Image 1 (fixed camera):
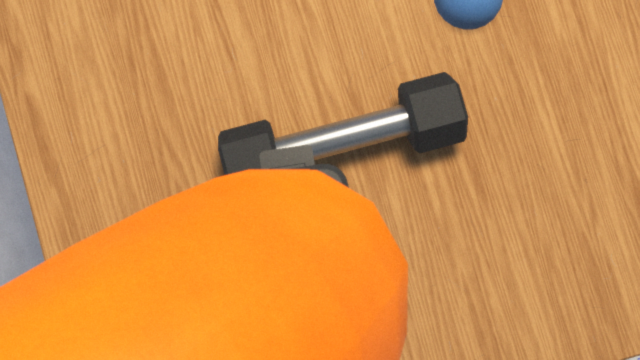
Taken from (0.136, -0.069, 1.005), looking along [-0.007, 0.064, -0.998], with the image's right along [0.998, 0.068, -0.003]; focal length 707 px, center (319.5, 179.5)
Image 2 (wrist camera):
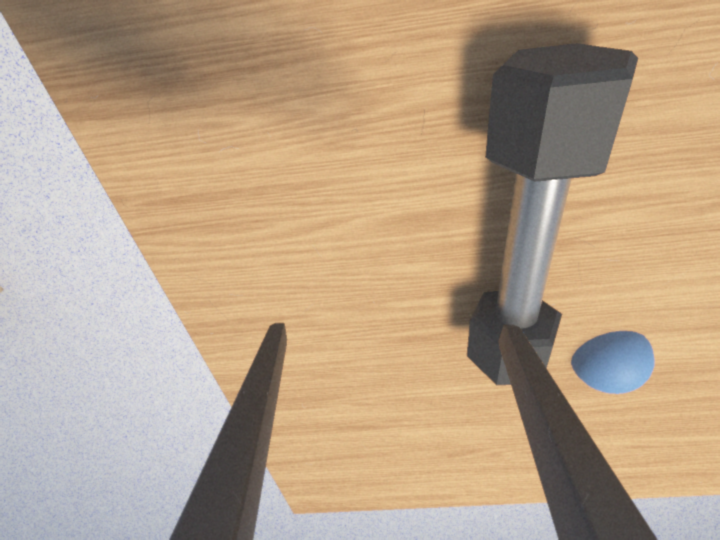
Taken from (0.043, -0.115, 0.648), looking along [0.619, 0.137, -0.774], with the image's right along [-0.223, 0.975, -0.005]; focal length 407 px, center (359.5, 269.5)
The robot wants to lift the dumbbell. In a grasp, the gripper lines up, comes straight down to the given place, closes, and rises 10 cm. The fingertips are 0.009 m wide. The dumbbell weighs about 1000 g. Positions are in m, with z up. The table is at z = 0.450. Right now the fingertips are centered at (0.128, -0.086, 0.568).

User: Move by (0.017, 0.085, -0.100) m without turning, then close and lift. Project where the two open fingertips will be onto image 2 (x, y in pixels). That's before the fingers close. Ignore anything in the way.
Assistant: (467, 236) and (584, 237)

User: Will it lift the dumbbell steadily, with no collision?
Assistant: Yes

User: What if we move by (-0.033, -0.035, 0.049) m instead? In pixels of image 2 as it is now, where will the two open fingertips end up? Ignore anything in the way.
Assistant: (8, 401) and (467, 404)

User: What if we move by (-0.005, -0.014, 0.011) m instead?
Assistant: (228, 342) and (470, 344)

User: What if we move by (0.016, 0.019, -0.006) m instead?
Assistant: (338, 358) and (526, 359)

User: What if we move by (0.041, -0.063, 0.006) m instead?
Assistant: (72, 400) and (267, 402)

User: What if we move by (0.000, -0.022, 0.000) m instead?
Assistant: (208, 319) and (428, 321)

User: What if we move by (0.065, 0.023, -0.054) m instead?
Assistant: (333, 343) and (458, 344)

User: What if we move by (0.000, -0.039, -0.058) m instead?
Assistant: (207, 203) and (369, 205)

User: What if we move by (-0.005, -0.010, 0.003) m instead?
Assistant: (249, 320) and (476, 322)
